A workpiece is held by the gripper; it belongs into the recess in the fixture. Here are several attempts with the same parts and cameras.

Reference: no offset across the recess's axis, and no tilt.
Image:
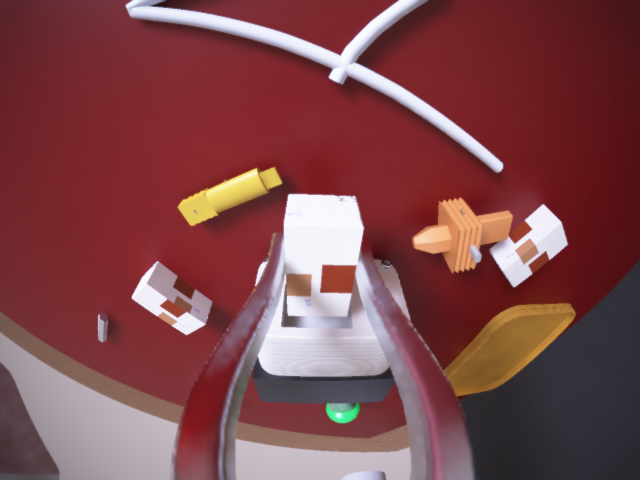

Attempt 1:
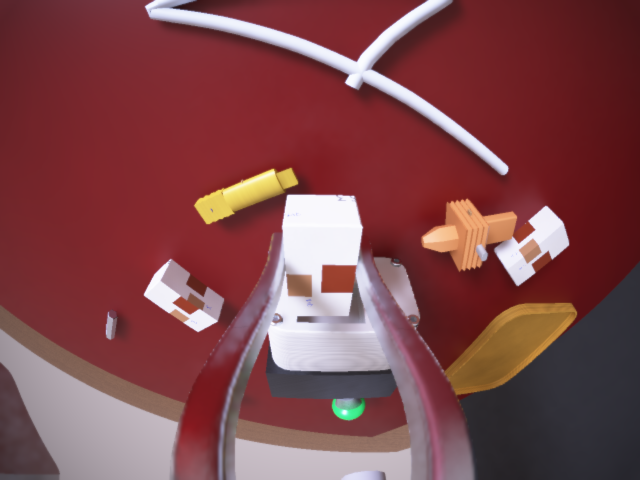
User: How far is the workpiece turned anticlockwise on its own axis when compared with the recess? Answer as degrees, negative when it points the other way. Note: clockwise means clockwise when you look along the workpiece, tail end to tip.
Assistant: 1
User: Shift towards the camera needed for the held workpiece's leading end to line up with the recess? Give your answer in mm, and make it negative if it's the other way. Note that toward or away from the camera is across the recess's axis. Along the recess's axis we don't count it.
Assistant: -4.9
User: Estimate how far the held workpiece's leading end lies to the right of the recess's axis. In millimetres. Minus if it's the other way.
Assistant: -5.7
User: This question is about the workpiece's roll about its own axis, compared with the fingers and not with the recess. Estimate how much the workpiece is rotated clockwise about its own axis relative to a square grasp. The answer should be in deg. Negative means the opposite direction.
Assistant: 0
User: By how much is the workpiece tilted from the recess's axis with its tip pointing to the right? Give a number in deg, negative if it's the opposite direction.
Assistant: 1
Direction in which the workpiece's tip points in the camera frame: [-0.03, 0.79, 0.62]

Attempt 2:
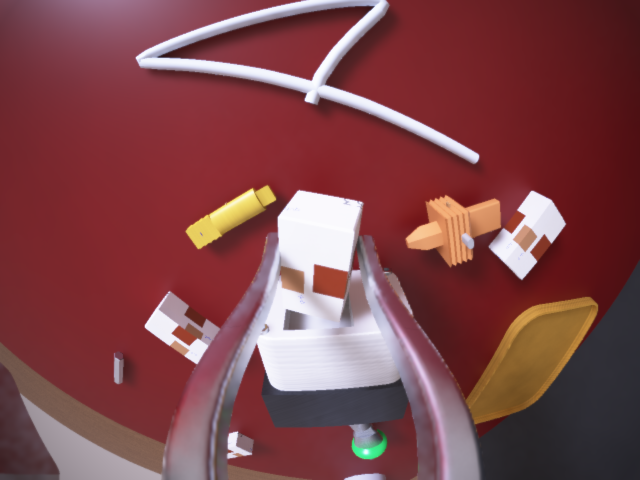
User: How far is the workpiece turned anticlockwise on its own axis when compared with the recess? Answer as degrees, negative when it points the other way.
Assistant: -17
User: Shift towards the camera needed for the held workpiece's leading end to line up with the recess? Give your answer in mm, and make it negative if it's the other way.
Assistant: -1.4
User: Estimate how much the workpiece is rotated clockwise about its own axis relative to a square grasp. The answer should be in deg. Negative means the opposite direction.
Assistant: 17
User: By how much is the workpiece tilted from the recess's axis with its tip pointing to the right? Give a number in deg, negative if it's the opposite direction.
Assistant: -6
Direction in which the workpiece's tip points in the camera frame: [-0.05, 0.79, 0.61]

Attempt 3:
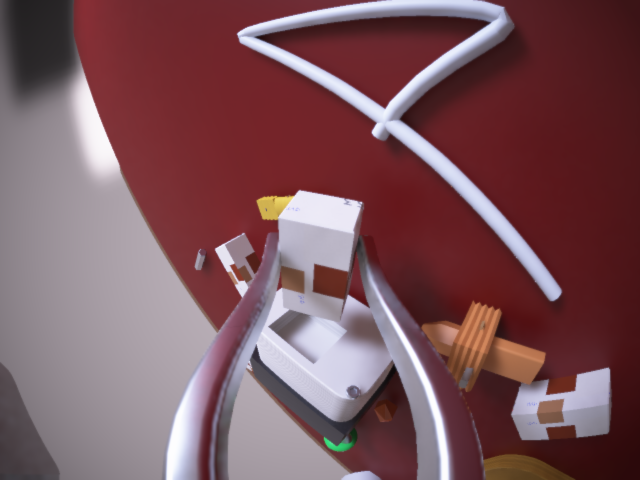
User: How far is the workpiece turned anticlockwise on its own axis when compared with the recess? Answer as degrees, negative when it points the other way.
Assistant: 24
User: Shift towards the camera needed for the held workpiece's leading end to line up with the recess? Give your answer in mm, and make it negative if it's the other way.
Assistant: 1.4
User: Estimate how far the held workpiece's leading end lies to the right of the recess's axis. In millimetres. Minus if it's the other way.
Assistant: 4.2
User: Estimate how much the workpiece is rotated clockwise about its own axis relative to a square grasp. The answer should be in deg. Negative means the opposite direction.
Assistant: 17
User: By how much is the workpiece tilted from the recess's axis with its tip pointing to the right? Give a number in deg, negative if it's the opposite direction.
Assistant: 0
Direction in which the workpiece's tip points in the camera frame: [-0.05, 0.79, 0.61]

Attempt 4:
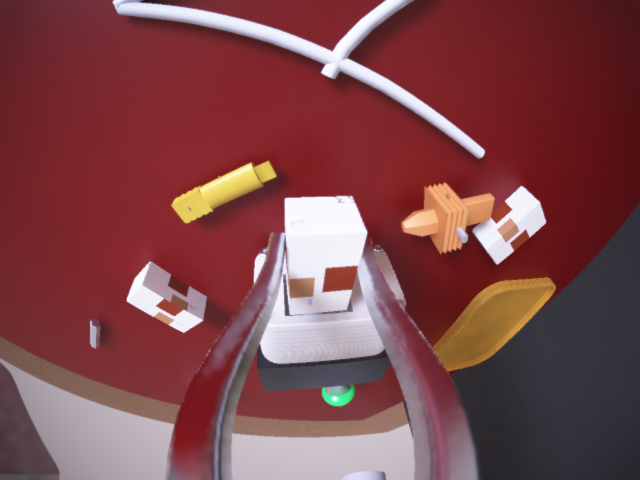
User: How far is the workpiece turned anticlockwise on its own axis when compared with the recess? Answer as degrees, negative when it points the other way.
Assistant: 2
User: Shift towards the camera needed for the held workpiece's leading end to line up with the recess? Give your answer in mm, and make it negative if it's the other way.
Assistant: -4.9
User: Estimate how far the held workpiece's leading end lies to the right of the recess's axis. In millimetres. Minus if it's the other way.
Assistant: -0.4
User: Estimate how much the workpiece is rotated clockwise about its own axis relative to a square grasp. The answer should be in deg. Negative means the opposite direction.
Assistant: -8
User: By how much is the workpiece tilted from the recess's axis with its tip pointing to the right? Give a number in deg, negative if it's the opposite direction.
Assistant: -1
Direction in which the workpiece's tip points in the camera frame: [-0.07, 0.72, 0.69]

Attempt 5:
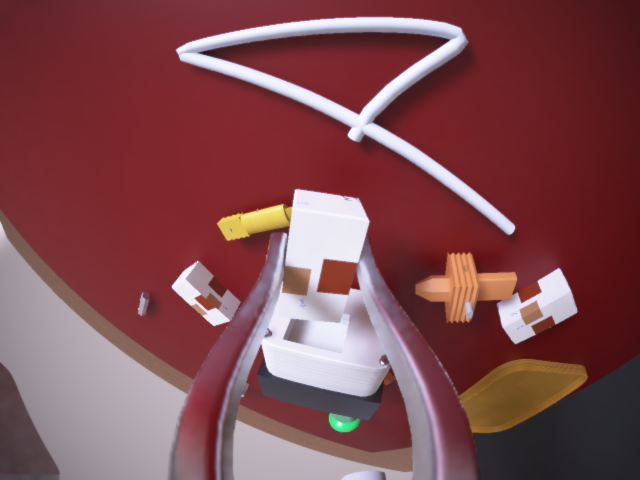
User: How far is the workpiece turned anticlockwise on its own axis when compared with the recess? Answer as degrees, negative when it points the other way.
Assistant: 15
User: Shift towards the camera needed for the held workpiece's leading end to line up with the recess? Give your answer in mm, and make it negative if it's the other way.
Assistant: -9.9
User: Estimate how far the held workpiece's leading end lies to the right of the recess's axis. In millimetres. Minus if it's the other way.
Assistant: -4.8
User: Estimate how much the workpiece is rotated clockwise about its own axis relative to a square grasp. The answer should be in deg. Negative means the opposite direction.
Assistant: -1
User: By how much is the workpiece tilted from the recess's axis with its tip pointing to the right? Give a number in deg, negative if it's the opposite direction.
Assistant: -7
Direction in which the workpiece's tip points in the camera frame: [-0.17, 0.87, 0.47]

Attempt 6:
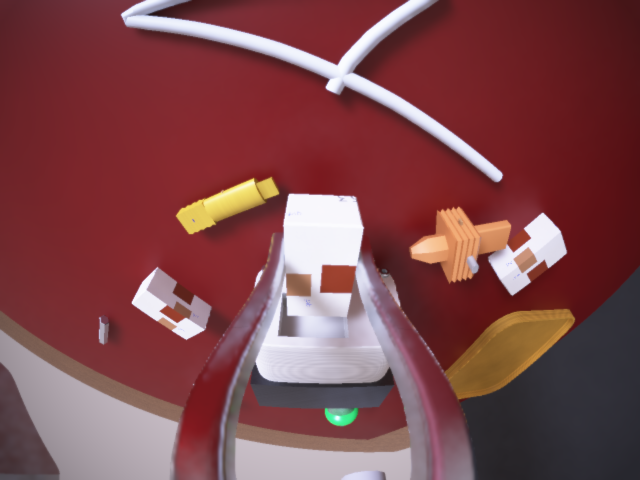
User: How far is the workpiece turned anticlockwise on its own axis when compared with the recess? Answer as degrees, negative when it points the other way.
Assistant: 0
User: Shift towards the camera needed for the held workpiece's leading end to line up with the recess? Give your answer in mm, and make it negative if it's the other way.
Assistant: 2.5
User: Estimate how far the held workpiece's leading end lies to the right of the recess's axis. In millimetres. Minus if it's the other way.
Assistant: 1.3
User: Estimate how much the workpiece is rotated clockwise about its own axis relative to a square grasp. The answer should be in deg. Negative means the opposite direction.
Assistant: 0
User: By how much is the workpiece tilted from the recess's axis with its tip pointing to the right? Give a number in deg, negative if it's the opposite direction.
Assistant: 0
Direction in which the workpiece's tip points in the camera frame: [-0.05, 0.79, 0.61]

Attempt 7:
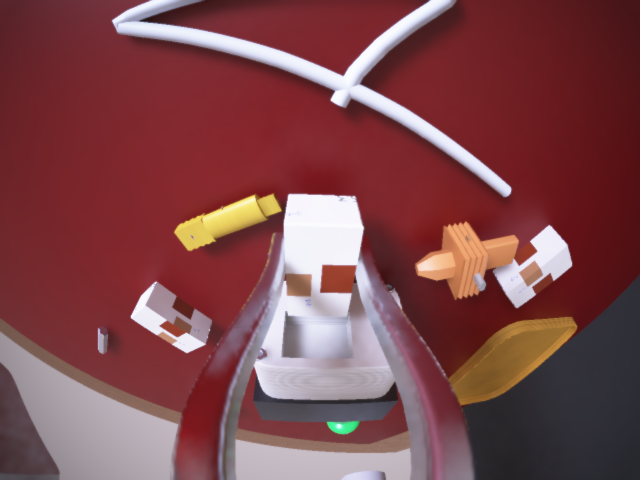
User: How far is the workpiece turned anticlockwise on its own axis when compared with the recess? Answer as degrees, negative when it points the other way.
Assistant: 0
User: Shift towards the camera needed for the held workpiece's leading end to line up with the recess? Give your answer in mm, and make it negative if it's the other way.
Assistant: 11.3
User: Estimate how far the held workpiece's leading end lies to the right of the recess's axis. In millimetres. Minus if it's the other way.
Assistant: -1.3
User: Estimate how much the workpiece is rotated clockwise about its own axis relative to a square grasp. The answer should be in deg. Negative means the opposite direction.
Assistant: 0
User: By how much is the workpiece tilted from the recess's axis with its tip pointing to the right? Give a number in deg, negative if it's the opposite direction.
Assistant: 0
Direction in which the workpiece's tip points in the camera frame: [-0.05, 0.79, 0.61]
